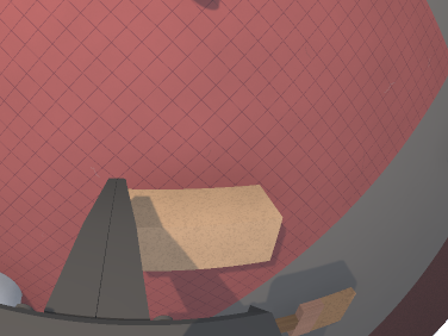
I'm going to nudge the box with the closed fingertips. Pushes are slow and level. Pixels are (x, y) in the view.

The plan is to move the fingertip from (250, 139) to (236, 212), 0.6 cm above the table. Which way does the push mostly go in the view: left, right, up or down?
down

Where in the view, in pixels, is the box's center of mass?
(194, 228)

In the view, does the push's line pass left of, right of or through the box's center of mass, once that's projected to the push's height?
Right of it

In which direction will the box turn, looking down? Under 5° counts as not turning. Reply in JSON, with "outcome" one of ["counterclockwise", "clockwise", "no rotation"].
{"outcome": "clockwise"}
